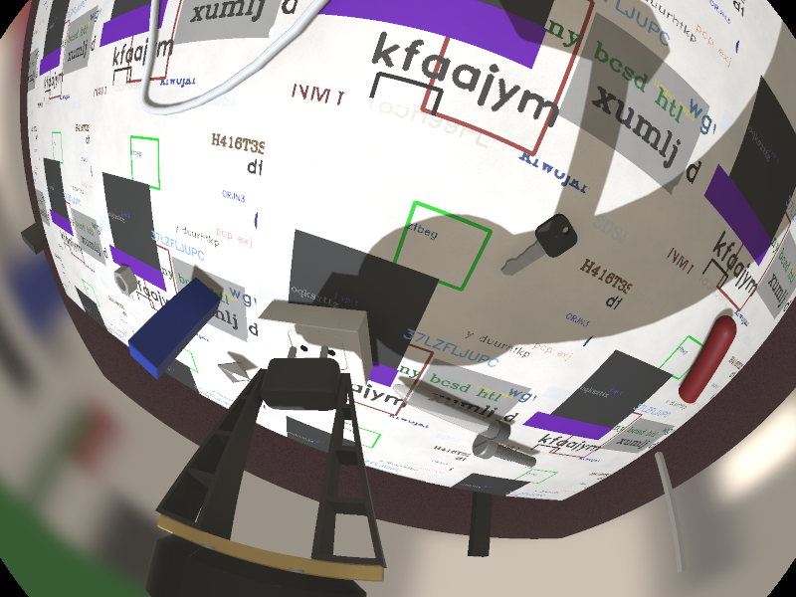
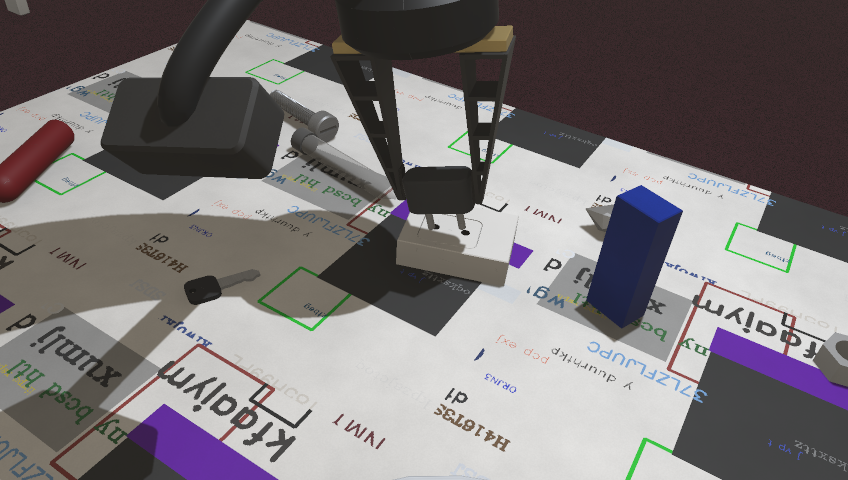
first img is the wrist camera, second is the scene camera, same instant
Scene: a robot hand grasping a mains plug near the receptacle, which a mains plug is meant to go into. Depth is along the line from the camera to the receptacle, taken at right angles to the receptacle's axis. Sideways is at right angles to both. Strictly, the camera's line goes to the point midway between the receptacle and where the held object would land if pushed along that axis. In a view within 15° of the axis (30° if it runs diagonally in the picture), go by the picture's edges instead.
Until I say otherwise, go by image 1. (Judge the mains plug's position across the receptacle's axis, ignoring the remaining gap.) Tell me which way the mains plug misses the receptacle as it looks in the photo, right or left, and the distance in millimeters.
Left, 5 millimeters
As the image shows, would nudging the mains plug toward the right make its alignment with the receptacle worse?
No
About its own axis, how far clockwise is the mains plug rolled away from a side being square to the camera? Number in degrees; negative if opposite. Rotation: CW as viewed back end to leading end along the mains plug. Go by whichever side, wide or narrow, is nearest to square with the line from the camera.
-20
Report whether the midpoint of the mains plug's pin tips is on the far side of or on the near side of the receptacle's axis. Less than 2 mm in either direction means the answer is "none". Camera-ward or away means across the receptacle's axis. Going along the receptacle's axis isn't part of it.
near side
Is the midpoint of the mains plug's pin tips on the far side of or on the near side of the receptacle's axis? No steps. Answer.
near side
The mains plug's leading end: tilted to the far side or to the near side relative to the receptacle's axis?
far side
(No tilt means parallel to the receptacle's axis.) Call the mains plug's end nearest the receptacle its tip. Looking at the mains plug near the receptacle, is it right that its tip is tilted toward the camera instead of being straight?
No
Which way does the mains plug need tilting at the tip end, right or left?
Right
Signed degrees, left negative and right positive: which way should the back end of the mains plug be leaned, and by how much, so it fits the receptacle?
-12°
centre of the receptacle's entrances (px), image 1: [317, 350]
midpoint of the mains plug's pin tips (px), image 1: [309, 348]
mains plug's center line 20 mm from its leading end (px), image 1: [303, 374]
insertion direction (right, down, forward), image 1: [0.18, -0.56, 0.81]
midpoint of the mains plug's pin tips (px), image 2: [447, 228]
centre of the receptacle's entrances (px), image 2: [450, 229]
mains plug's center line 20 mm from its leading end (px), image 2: [441, 200]
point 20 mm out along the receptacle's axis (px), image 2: [453, 203]
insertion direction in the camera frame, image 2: [-0.06, 0.78, 0.62]
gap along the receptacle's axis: 9 mm
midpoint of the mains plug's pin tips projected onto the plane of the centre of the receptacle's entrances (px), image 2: [445, 239]
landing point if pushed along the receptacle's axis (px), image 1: [314, 338]
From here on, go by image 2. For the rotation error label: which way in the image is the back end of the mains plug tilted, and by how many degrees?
Left, 14°
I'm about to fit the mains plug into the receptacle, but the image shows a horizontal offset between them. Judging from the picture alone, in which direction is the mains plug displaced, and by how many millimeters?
Left, 2 mm.
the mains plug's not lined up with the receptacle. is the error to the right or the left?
to the left
